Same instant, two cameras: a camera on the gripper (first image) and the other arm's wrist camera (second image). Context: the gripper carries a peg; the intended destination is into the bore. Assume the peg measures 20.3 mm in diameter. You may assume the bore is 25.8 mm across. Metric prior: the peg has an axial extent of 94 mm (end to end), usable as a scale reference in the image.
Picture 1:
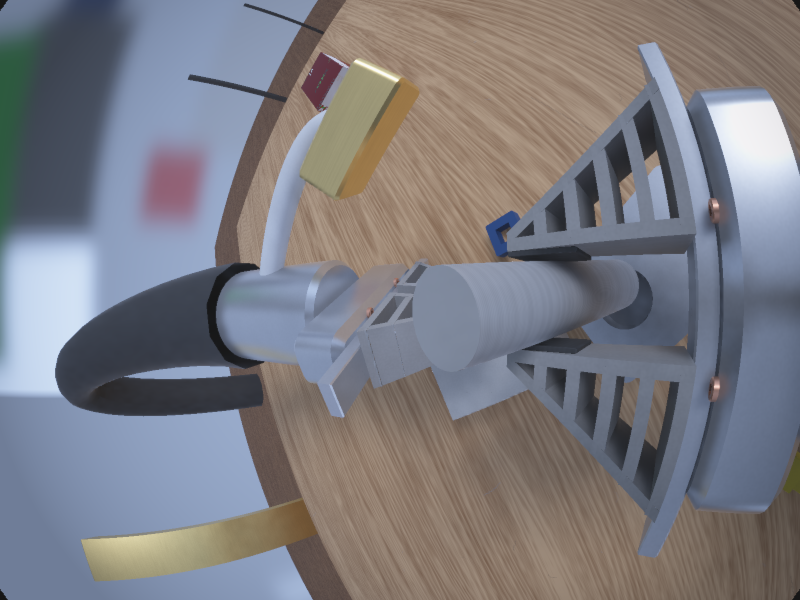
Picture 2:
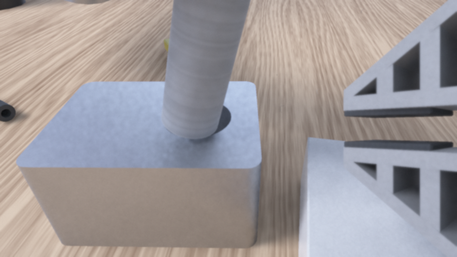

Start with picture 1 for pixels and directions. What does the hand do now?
Swing the peg's back end 13 degrees right and 6 degrees up in the image, pivoting on its tip. Move the peg 3.0 mm right and 5.8 mm down in the image. Then slide it straight in.
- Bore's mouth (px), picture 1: [624, 298]
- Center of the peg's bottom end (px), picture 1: [617, 284]
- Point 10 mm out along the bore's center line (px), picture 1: [622, 298]
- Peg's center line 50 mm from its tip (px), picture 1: [561, 296]
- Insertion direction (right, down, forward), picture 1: [0.73, 0.00, 0.68]
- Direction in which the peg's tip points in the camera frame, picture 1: [0.86, -0.11, 0.50]
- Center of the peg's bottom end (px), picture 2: [190, 119]
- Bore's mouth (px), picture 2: [197, 117]
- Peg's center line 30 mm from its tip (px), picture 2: [204, 41]
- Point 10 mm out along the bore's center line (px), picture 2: [195, 94]
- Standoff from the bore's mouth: 3.3 mm
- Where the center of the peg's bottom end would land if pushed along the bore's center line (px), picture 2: [191, 126]
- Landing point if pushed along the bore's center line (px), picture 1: [617, 284]
